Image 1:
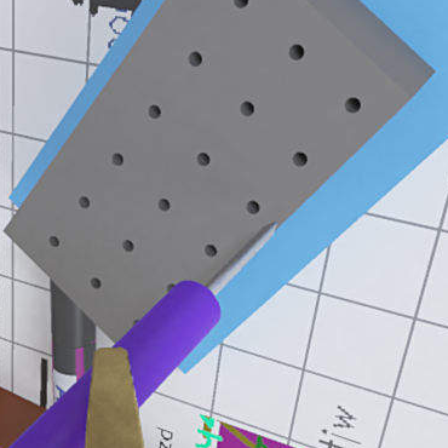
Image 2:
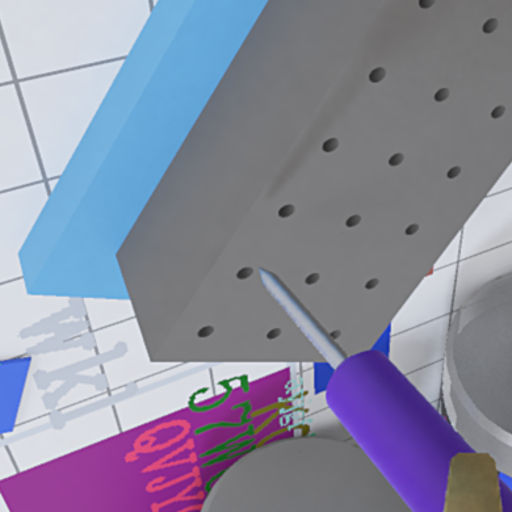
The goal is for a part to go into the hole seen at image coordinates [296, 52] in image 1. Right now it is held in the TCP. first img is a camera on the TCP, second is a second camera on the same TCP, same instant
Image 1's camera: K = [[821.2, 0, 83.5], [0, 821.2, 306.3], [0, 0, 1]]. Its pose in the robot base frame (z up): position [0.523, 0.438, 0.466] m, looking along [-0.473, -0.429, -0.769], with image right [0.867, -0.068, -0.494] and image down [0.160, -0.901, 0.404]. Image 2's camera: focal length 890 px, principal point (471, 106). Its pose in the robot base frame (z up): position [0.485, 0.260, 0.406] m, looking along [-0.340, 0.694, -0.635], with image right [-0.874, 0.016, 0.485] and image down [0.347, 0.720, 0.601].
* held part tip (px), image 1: (276, 222)
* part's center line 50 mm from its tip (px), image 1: (136, 366)
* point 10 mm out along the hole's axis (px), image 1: (280, 61)
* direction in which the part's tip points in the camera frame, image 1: [0.61, -0.54, 0.58]
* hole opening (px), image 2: (274, 333)
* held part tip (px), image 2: (259, 268)
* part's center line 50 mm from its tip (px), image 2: (437, 473)
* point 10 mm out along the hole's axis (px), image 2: (292, 374)
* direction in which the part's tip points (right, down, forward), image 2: [-0.61, -0.39, 0.69]
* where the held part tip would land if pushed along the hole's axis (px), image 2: (242, 231)
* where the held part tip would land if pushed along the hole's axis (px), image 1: (289, 208)
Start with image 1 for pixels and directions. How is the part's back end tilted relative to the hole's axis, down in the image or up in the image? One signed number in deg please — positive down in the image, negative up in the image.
12.0
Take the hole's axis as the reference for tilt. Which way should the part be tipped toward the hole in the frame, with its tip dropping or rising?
dropping
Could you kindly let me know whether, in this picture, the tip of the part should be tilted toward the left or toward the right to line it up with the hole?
The tip should be tilted toward the left.
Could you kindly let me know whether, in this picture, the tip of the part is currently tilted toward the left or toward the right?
The tip is tilted toward the right.
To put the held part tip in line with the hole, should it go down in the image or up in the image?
up
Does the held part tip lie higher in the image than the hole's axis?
no
